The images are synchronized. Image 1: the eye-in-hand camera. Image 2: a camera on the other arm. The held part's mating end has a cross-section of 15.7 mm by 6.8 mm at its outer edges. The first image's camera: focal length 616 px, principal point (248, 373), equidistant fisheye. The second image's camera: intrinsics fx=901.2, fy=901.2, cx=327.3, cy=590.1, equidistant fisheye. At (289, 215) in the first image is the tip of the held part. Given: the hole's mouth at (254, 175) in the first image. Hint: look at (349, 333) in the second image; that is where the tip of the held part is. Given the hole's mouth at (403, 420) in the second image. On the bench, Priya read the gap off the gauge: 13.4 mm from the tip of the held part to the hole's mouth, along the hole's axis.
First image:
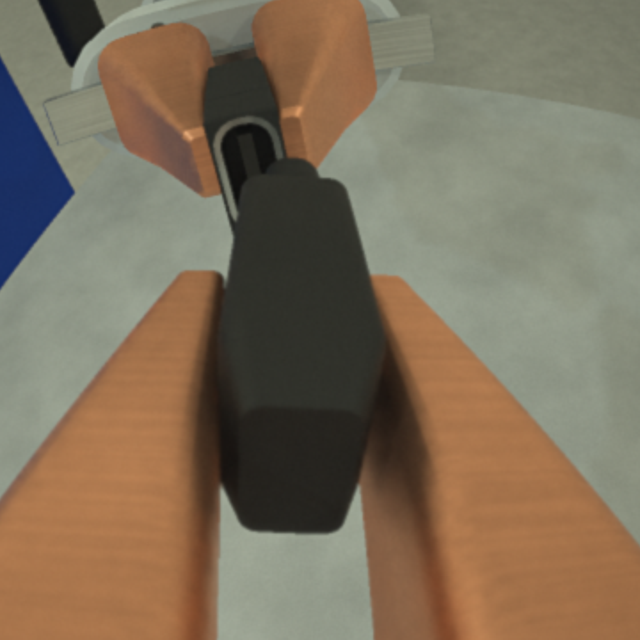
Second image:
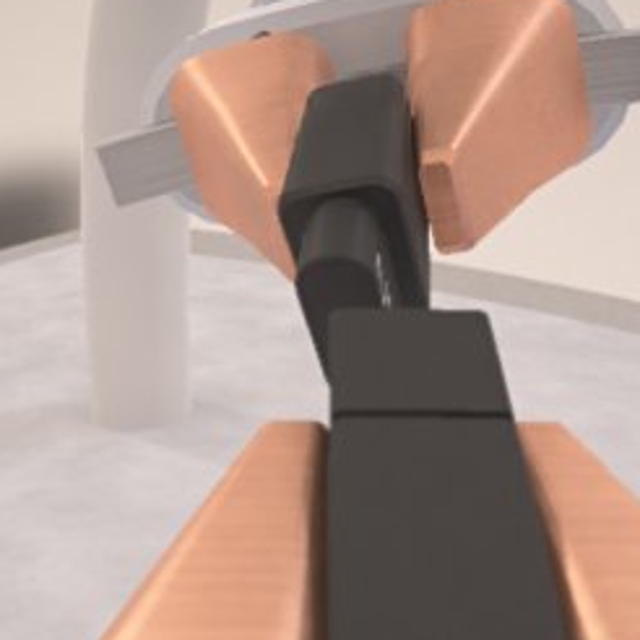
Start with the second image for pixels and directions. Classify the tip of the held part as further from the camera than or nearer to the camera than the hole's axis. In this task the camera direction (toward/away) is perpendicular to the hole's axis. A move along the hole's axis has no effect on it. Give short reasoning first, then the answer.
The second image: tip at (349, 333), hole at (403, 420)
The first image: tip at (289, 215), hole at (254, 175)
Let g be the gap along the axis, d the offset away from the second image's camera, and s the offset to the right in the second image
s ≈ -3.8 mm
In the second image it looks 7.9 mm out along the axis: 0.62 g - 0.79 d - 0.04 s = 7.9
In the first image it looks 5.6 mm out along the axis: 0.37 g + 0.93 d + 0.01 s = 5.6
Solving: g = 13.4 mm, d = 0.7 mm
=> further
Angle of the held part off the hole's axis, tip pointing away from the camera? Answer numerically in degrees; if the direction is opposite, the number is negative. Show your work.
Tip at (349, 333)
30 mm back along its center line: (366, 178)
If it were straight, that would be at (345, 193)
The difference has a component of 13.7 px nearer to the camera
At about 8.04 px/mm, that's 13.7 / 8.04 = 1.7 mm
Its tail end leans asin(1.7 / 30) = 3° that way, so its tip points further from the camera
=> 3
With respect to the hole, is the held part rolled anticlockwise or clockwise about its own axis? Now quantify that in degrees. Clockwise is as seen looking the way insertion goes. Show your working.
Across its tip, its midline runs from (310, 339) to (389, 327)
Matched to the hole, that would run from (309, 332) to (389, 335)
So it's rolled about 14° clockwise
=> clockwise, 14 degrees
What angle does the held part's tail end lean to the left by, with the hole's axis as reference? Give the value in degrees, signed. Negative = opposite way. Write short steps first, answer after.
Tip at (349, 333)
30 mm back along its center line: (366, 178)
If it were straight, that would be at (345, 193)
The difference has a component of 22.0 px to the right
At about 9.03 px/mm, that's 22.0 / 9.03 = 2.4 mm
Its tail end leans asin(2.4 / 30) = 5° that way, so its tip points to the left
=> -5
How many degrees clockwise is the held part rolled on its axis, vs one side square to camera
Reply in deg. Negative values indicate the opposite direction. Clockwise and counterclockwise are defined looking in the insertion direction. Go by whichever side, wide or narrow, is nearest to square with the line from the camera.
19
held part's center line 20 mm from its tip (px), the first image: (292, 293)
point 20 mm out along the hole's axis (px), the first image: (262, 238)
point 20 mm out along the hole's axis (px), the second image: (390, 285)
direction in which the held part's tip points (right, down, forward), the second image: [-0.08, 0.79, -0.61]
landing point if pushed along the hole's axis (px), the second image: (352, 431)
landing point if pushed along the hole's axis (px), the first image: (280, 176)
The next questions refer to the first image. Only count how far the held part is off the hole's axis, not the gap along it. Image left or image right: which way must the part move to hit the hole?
Image left
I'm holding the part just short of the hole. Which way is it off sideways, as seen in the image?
Right.
